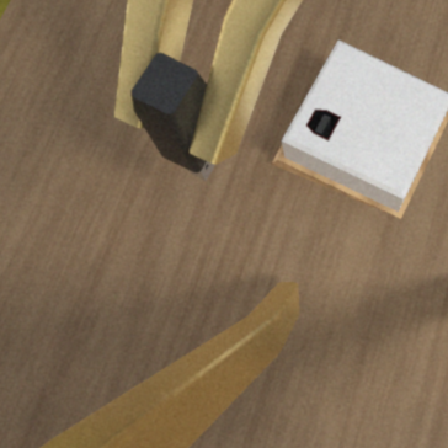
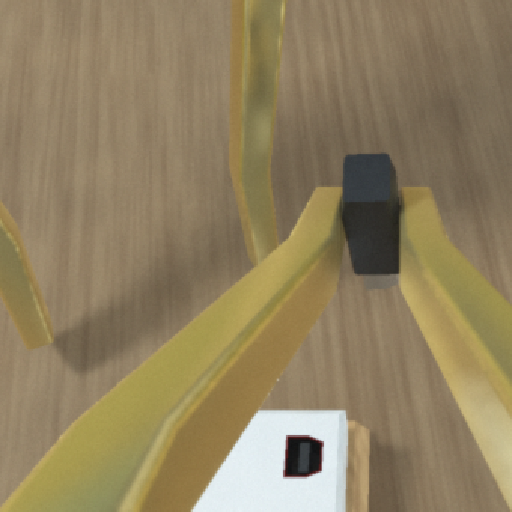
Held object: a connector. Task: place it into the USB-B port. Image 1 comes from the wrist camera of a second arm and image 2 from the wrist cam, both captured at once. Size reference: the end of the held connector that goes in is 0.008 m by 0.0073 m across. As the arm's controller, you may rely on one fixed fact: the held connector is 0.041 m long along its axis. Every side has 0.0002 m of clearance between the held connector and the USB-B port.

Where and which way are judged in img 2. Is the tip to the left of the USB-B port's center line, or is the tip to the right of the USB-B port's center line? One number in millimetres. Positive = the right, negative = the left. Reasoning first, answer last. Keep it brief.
Tip at (382, 273), USB-B port at (303, 456)
Gap along the axis ≈ 22.9 mm
Pushed straight in, it lands at (383, 314)
Its miss has a component of 99.4 px to the right
Scale that way ≈ 4.19 px/mm
Offset = 99.4 / 4.19 = 23.7 mm
Answer: +23.7
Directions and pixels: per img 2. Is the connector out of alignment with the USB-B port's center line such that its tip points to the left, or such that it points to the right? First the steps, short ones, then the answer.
Tip at (382, 273)
30 mm back along its center line: (371, 207)
If it were straight, that would be at (379, 205)
The difference has a component of 8.7 px to the left
At about 5.01 px/mm, that's 8.7 / 5.01 = 1.7 mm
Its rear end leans asin(1.7 / 30) = 3° that way, so its tip points to the right
Answer: Right
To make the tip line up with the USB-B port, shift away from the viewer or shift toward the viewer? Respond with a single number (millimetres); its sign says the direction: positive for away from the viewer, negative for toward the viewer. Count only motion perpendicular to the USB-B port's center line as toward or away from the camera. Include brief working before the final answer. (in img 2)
Img 2: tip at (382, 273), USB-B port at (303, 456)
Img 1: tip at (200, 162), USB-B port at (322, 123)
Let g be the gap along the axis, d the offset away from img 2's camera, and s the offset to the right in img 2
s ≈ 23.7 mm
In img 2 it looks 30.5 mm out along the axis: 0.28 g + 0.94 d - 0.2 s = 30.5
In img 1 it looks -10.0 mm out along the axis: 0.43 g - 0.86 d + 0.28 s = -10.0
Solving: g = 22.7 mm, d = 30.7 mm
Answer: -30.7
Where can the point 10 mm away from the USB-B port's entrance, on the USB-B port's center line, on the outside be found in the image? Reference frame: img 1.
(322, 108)
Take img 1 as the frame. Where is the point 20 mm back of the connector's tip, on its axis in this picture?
(186, 130)
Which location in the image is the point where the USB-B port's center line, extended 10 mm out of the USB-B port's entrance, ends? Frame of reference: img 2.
(299, 443)
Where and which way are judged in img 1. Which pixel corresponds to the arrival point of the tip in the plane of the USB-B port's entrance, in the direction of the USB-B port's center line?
(217, 191)
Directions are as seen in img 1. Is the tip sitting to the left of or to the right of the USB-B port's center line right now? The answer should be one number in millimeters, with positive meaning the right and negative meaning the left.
-36.2
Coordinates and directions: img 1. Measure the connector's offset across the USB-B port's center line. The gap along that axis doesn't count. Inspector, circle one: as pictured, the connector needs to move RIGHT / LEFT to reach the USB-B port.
Right
